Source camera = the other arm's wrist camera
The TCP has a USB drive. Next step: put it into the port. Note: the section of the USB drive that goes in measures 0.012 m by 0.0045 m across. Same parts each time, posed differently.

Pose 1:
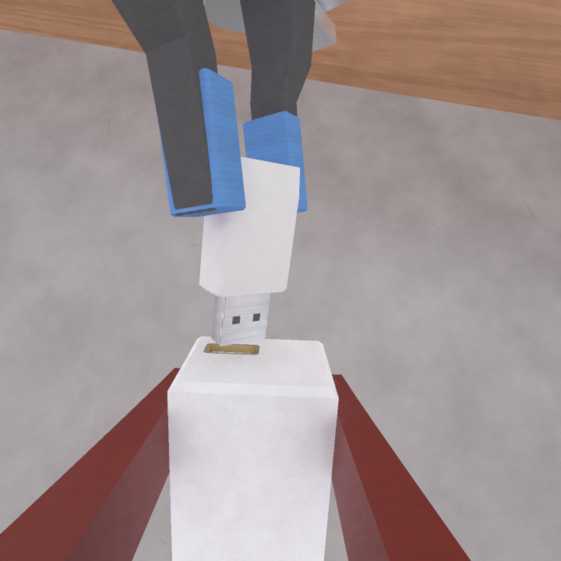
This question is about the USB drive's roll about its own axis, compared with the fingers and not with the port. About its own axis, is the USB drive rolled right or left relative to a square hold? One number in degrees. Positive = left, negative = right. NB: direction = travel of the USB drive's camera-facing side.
24
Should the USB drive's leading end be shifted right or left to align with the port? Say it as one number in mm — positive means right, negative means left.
-1.5
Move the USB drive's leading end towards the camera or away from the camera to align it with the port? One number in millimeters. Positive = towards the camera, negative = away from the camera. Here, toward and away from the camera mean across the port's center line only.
-6.6
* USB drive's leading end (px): [238, 338]
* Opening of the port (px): [232, 348]

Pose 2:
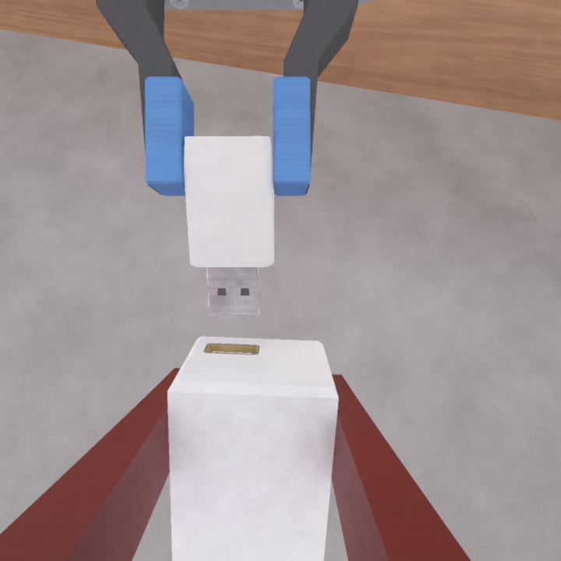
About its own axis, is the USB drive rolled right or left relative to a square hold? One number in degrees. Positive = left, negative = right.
0
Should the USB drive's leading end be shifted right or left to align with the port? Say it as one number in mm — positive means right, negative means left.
-0.6
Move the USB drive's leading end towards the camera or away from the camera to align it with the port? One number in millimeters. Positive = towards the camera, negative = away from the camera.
-1.3
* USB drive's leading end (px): [235, 312]
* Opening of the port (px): [232, 348]

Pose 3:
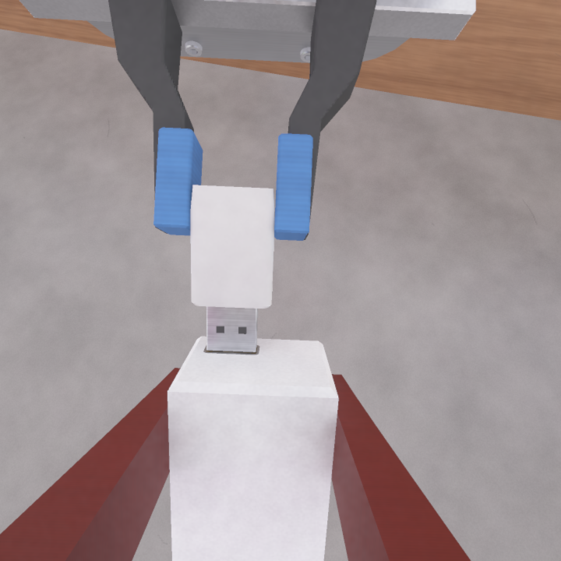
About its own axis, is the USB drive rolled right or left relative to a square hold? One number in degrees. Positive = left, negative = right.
0
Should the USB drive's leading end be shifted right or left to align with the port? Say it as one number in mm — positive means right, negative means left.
0.0
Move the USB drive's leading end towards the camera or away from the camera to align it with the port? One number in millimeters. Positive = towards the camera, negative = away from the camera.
0.0
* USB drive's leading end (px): [232, 348]
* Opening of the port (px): [232, 348]
